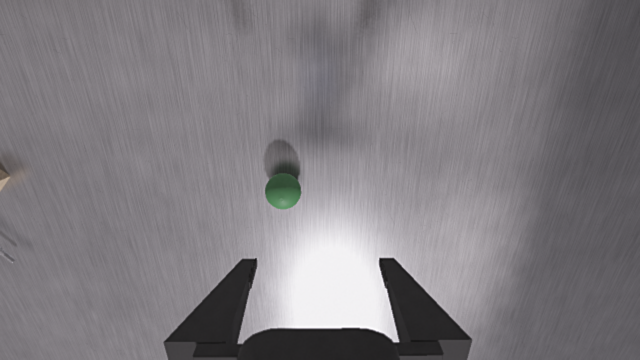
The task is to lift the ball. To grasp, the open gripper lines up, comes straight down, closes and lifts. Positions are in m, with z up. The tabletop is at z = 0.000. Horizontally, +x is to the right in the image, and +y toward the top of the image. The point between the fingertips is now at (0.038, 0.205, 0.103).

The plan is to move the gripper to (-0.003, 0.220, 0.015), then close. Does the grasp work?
No

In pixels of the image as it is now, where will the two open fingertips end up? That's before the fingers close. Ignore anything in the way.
(224, 177) and (310, 176)

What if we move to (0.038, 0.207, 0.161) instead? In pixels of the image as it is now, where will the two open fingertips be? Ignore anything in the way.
(232, 350) and (404, 349)

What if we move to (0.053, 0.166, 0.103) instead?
(286, 312) and (397, 311)
